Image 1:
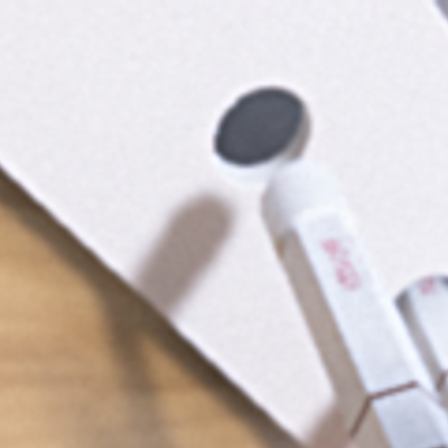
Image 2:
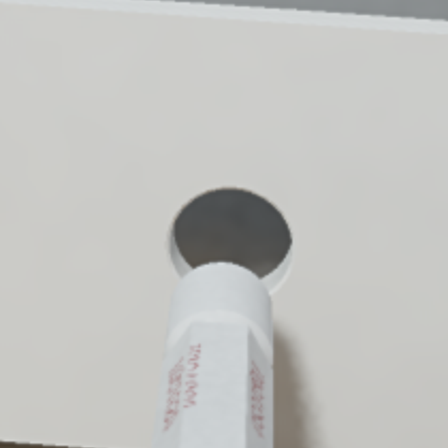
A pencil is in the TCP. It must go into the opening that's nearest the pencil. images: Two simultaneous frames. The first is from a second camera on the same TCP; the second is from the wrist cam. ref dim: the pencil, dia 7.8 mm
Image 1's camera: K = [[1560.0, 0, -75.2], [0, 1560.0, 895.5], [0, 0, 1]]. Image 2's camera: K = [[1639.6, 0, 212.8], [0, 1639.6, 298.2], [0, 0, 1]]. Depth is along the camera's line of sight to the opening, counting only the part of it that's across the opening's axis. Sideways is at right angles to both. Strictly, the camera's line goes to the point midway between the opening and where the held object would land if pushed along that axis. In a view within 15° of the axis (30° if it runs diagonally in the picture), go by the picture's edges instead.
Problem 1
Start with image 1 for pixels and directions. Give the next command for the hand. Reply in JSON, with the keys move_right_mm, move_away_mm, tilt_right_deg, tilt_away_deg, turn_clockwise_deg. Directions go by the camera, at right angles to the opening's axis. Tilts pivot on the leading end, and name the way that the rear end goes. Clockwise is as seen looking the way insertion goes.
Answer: {"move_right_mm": -0.9, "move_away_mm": 0.3, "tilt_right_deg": -1, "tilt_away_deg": -2, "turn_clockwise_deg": 0}
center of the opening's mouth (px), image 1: (261, 138)
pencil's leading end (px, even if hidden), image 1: (295, 194)
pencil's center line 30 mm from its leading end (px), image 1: (371, 365)
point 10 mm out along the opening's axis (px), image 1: (280, 183)
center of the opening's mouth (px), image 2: (230, 248)
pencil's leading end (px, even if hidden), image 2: (221, 304)
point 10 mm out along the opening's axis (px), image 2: (223, 296)
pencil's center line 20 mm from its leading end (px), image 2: (213, 431)
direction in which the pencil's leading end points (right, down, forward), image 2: [0.03, -0.41, 0.91]
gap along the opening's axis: 0.0137 m
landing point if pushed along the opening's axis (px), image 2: (231, 237)
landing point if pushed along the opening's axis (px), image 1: (268, 131)
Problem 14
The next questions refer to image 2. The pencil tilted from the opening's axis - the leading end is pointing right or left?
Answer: left
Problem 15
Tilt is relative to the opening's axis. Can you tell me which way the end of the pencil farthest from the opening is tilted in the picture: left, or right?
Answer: Right
